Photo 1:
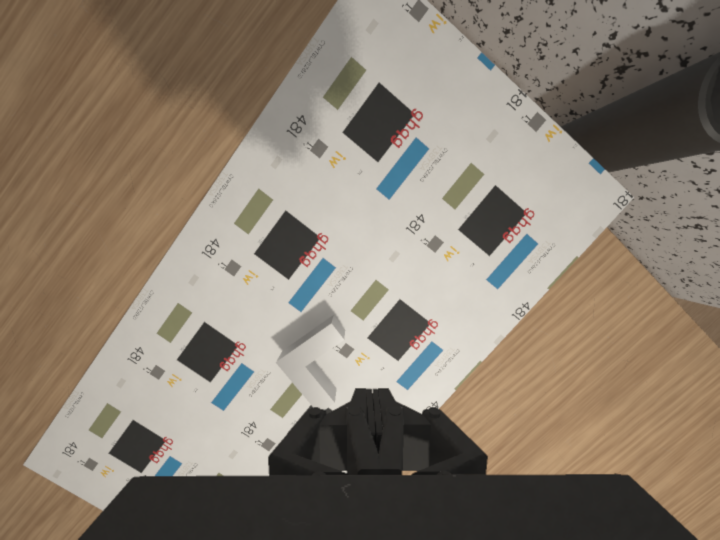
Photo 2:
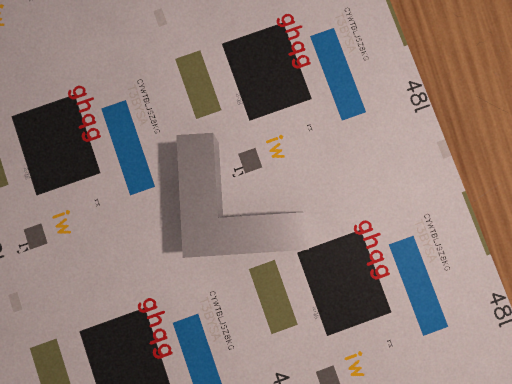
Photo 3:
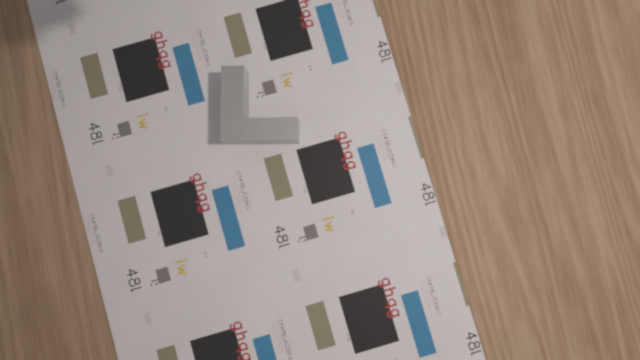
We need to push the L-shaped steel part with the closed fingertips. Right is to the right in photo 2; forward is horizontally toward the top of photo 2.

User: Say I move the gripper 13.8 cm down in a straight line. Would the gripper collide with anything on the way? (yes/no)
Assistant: no
